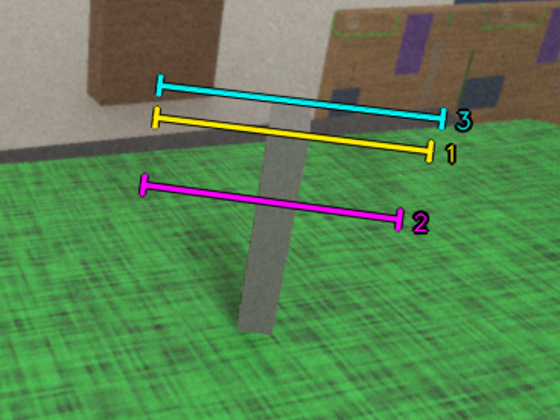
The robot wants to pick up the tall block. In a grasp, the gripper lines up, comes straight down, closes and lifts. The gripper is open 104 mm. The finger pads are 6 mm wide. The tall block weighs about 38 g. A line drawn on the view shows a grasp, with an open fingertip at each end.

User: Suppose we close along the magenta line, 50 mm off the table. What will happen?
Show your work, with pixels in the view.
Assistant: Open fingertips: [143, 184] and [399, 219]
Way in: clear.
The fingers overlap it by 39 mm from their tips.
Width at the pads: 15 mm
Once gripped, the pads press on it head-on.
Weight: about 38 g
Center of mass: [272, 221], 6 mm horizontally from the middle of where it's gripped
The pads can hold that.
Answer: It's held firmly, and lifts cleanly.
